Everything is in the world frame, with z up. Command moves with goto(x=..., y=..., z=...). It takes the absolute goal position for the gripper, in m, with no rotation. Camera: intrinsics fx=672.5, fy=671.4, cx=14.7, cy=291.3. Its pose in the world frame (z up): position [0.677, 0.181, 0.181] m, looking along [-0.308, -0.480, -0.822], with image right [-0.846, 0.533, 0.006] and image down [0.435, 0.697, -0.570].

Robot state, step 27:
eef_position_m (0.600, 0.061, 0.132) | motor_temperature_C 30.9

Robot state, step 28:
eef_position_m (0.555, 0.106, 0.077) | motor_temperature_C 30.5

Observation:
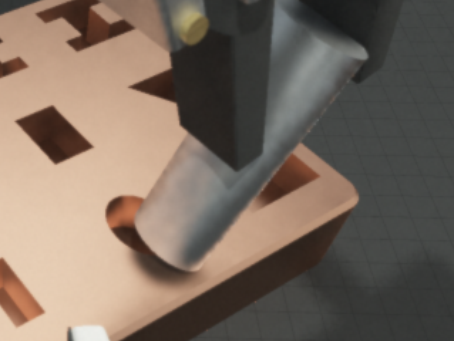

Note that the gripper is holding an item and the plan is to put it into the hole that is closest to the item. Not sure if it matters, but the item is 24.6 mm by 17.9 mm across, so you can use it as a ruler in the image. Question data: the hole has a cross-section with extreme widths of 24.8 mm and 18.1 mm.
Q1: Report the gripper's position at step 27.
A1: (0.600, 0.061, 0.132)
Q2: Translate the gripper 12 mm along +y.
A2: goto(x=0.555, y=0.118, z=0.077)
